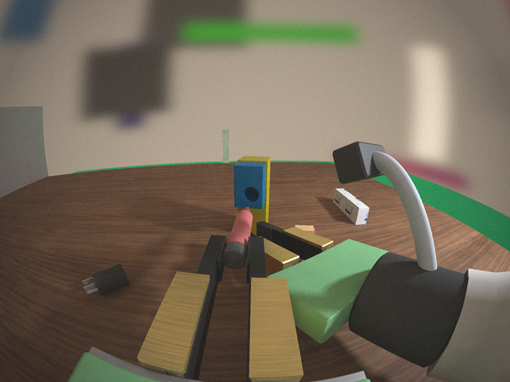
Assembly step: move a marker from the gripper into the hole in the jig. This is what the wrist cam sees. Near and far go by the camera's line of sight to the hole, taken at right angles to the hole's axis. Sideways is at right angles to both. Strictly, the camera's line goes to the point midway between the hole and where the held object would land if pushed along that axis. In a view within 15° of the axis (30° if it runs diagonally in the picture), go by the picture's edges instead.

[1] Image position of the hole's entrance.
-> [251, 194]
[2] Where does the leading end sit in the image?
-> [247, 205]
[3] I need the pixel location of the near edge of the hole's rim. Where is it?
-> [254, 188]
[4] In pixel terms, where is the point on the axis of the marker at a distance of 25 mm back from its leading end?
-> [246, 212]
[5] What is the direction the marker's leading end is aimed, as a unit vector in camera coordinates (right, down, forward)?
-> [0.05, -0.24, 0.97]
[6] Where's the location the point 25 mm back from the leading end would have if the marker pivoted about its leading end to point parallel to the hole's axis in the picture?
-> [243, 213]
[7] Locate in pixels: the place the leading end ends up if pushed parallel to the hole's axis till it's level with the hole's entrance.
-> [249, 202]
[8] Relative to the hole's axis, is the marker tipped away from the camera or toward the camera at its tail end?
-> toward
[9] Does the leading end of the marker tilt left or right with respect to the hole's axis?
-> left
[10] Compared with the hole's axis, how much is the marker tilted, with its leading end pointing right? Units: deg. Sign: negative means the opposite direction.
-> -4
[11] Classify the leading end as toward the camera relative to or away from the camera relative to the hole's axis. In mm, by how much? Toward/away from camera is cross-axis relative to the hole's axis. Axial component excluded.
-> 12 mm away
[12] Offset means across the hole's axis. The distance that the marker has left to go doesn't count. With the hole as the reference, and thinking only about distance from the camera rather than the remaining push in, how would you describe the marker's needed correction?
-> Closer to the camera
